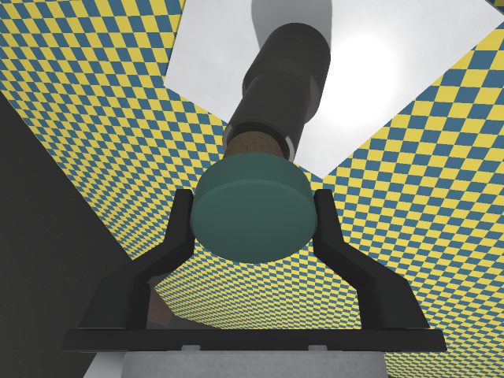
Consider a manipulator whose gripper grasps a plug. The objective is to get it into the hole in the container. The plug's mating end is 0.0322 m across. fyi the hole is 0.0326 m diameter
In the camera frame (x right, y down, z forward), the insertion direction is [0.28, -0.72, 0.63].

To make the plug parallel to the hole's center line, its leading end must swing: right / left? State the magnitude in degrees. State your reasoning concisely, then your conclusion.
Leading end at (253, 155)
30 mm back along its center line: (253, 201)
If it were straight, that would be at (232, 204)
The difference has a component of 18.2 px right
At about 2.55 px/mm, that's 18.2 / 2.55 = 7.1 mm
Its rear end leans asin(7.1 / 30) = 14° that way, so its leading end points left
So: Right, 14°

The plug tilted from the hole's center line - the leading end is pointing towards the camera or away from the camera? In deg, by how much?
Away, 11°

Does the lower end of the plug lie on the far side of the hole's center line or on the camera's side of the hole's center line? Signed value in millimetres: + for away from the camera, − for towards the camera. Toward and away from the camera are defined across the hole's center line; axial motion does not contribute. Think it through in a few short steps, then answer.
Leading end at (253, 155), hole at (257, 149)
Gap along the axis ≈ 10.5 mm
Pushed straight in, it lands at (259, 141)
Its miss has a component of 8.4 px towards the camera
Scale that way ≈ 1.52 px/mm
Offset = 8.4 / 1.52 = 5.5 mm
So: -5.5

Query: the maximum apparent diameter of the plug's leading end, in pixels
56 px

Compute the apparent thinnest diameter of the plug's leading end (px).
45 px

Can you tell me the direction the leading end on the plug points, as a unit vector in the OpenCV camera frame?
[0.00, -0.68, 0.74]

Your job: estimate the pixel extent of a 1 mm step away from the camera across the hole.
1.5

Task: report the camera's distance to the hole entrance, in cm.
15.3 cm

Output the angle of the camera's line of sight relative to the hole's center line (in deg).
44°
